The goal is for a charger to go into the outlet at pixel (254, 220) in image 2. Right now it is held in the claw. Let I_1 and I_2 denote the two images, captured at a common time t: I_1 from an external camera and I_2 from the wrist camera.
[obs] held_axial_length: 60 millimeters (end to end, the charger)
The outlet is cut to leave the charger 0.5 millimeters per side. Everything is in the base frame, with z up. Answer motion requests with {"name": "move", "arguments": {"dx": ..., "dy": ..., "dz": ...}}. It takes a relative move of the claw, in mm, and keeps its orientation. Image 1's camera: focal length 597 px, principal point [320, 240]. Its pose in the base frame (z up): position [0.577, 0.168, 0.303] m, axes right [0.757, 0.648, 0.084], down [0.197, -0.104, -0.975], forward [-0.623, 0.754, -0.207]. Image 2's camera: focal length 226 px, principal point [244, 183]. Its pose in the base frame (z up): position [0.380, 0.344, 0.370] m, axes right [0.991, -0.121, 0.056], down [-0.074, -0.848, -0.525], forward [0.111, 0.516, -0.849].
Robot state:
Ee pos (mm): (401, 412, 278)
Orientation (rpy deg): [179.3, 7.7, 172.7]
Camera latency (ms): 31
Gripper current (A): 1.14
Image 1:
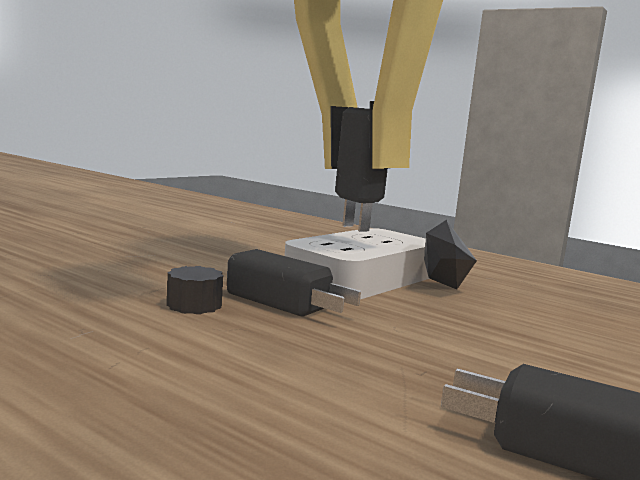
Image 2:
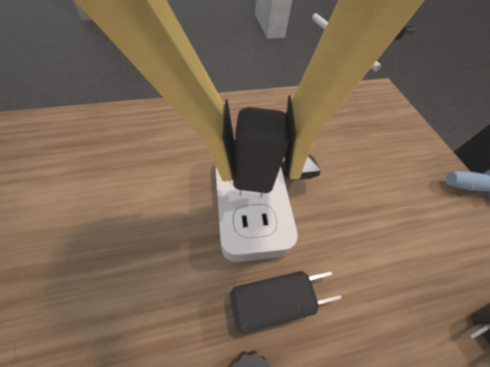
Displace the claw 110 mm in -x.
{"name": "move", "arguments": {"dx": -110, "dy": 0, "dz": 0}}
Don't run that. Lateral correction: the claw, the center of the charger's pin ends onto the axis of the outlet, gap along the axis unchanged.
{"name": "move", "arguments": {"dx": 1, "dy": -15, "dz": 0}}
